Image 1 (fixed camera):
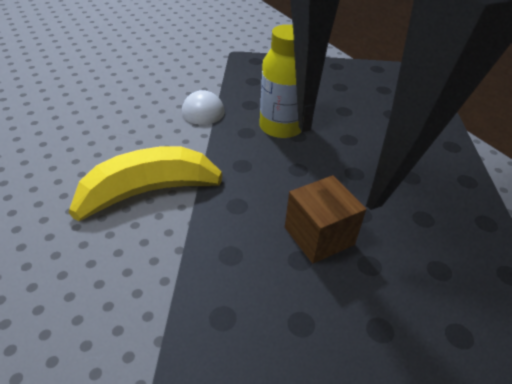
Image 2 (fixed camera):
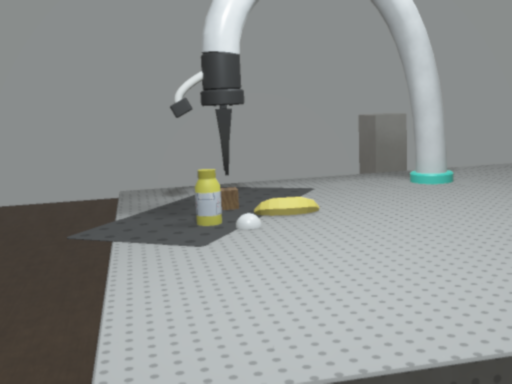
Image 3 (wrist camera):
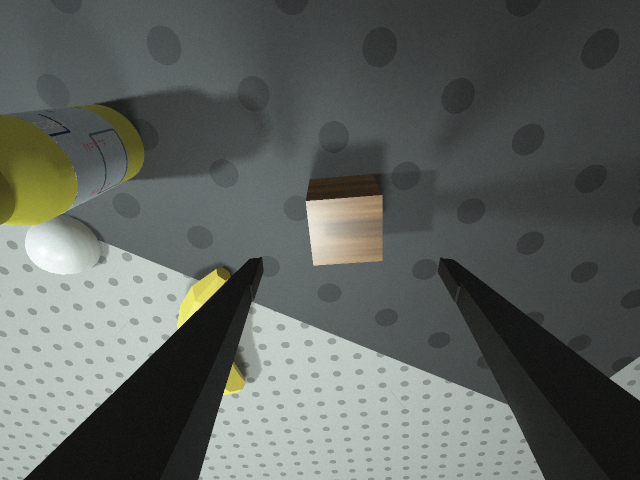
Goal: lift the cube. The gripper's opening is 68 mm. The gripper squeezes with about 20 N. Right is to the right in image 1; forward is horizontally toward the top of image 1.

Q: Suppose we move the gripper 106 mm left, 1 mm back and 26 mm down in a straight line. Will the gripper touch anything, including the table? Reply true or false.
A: false
